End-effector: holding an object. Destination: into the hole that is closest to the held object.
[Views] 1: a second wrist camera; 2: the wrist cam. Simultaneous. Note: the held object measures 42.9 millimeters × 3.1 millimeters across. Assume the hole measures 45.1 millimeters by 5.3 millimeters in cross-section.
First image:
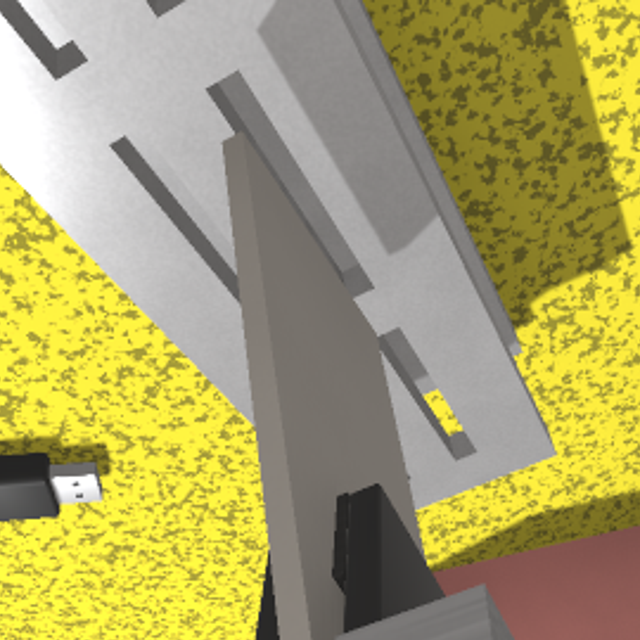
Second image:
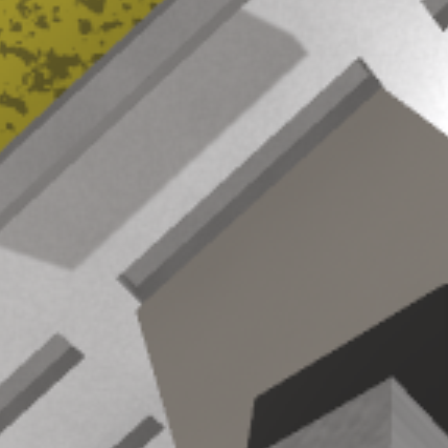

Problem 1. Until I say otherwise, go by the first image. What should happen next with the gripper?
It's lined up and straight, so push it straight in.

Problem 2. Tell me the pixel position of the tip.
[308, 248]

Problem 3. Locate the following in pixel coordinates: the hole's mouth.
[300, 200]

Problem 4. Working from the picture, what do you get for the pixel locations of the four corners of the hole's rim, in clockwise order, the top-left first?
[205, 89], [238, 69], [375, 288], [347, 301]

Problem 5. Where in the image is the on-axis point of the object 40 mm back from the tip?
[345, 458]

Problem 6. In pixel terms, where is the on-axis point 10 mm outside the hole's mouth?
[308, 243]

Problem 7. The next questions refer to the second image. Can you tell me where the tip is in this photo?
[265, 207]

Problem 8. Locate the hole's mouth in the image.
[249, 182]

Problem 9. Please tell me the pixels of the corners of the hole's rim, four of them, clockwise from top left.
[115, 278], [359, 55], [383, 85], [142, 304]

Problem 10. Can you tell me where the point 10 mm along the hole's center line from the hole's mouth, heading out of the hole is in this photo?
[263, 203]

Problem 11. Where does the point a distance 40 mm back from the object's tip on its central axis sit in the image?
[343, 323]

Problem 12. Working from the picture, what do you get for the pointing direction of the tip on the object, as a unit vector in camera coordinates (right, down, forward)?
[-0.29, -0.42, 0.86]

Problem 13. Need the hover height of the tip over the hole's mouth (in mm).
11 mm

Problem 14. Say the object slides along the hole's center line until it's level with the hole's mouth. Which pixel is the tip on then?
[248, 183]

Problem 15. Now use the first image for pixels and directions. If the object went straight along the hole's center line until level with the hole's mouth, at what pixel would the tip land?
[299, 199]
